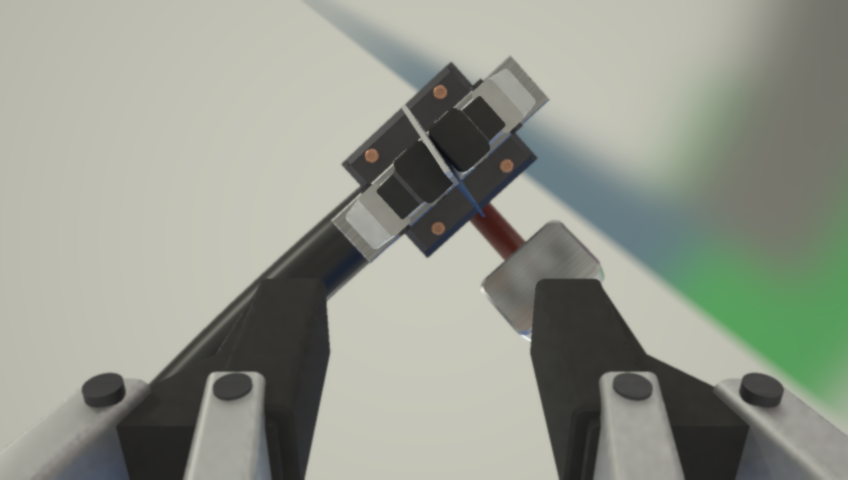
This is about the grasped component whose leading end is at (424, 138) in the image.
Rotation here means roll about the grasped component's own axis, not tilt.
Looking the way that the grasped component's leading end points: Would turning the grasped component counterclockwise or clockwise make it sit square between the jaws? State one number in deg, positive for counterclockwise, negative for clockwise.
-8
